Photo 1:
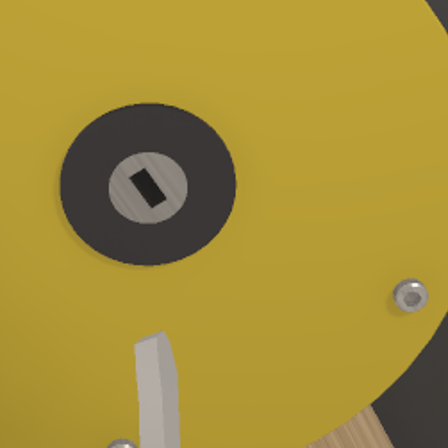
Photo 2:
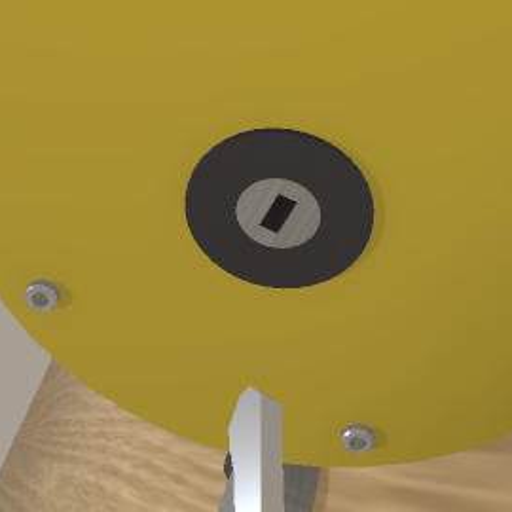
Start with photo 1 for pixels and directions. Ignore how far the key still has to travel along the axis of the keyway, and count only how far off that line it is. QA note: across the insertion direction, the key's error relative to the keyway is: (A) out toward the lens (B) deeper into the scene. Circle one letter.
B
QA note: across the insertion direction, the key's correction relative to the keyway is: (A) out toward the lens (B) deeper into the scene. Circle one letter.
A
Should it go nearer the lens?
Yes
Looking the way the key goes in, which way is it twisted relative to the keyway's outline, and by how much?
Clockwise, 9°
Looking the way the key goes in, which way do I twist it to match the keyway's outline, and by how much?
Counterclockwise, 9°
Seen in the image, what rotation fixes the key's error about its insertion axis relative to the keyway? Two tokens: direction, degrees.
anticlockwise 9
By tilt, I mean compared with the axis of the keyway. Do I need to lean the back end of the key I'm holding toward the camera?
Yes.
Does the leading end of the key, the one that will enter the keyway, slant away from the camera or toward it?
toward
